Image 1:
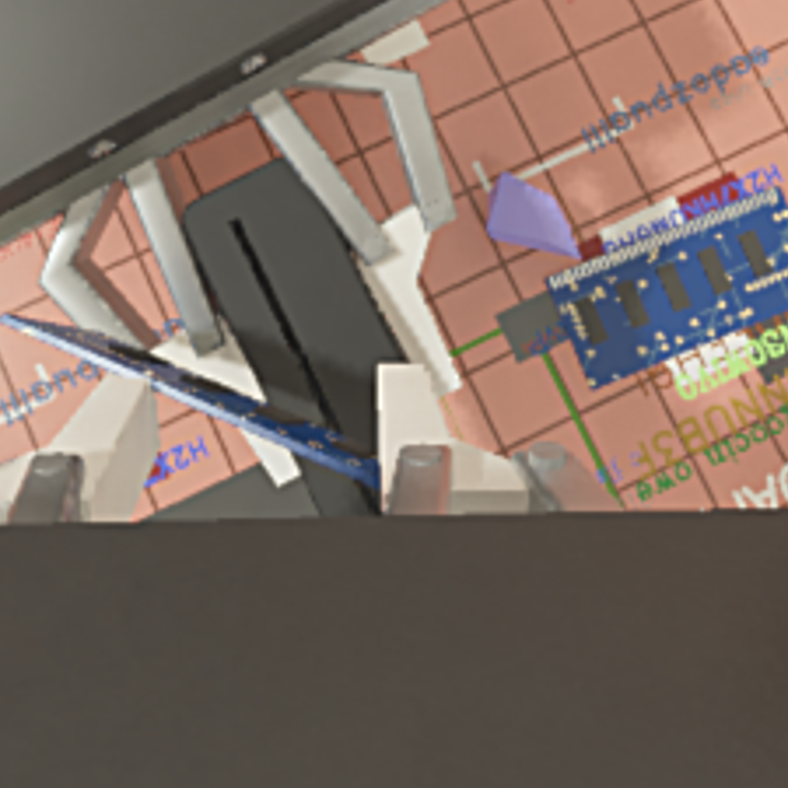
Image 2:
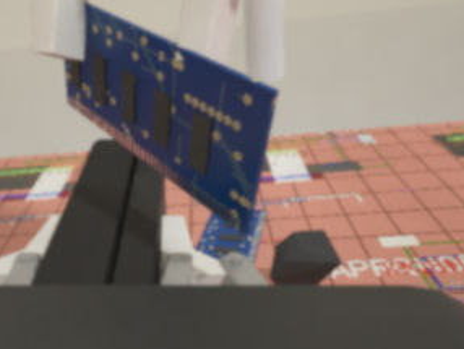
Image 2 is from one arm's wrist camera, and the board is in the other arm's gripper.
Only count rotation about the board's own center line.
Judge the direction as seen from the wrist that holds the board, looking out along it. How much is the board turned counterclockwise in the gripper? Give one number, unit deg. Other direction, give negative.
-24
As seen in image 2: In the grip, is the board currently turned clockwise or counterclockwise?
Clockwise
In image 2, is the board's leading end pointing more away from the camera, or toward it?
Away
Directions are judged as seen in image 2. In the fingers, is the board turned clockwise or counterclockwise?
Clockwise
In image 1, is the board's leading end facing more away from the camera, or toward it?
Away
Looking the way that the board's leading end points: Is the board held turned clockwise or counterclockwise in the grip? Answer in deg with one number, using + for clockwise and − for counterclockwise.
24
